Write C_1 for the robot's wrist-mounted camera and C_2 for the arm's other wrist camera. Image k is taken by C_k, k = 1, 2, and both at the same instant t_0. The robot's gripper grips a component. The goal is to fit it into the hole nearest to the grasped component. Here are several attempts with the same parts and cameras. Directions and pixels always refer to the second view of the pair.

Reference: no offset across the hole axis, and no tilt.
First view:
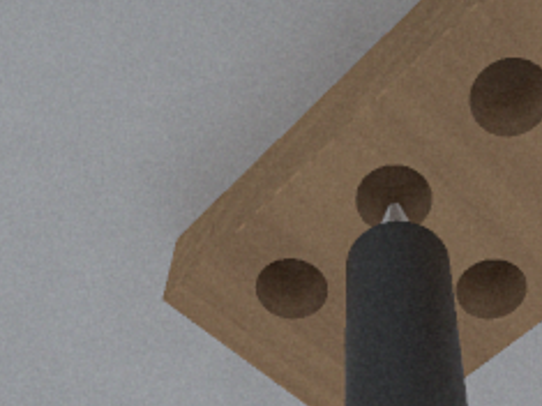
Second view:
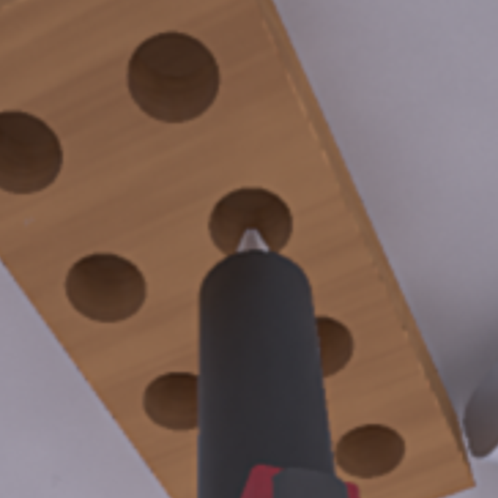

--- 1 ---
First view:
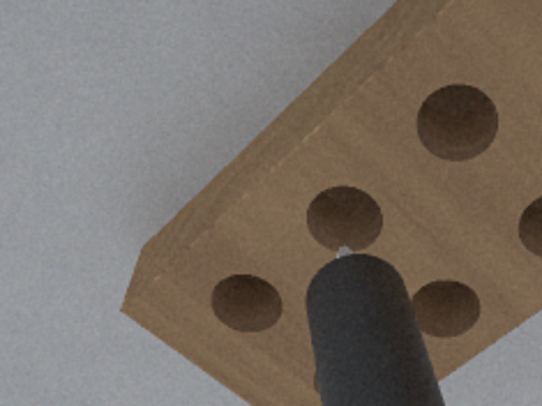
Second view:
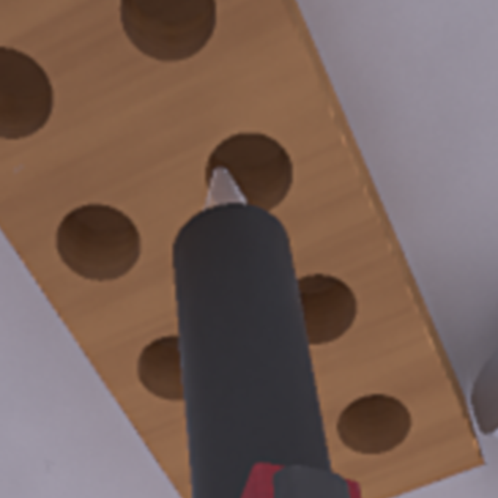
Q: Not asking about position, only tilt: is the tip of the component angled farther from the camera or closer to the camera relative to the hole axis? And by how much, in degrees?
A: 11° closer
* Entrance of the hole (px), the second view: x=249, y=174
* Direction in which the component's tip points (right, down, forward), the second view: [-0.10, -0.77, 0.63]

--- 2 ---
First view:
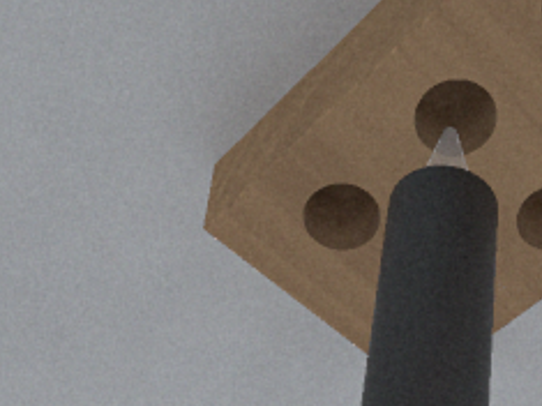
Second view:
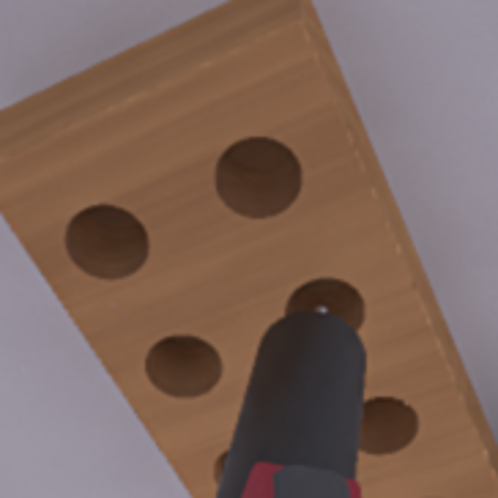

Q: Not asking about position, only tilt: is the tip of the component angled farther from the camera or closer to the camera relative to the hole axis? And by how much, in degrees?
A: 10° farther
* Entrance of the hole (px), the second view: x=325, y=313
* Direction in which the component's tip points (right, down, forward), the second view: [0.12, -0.53, 0.84]
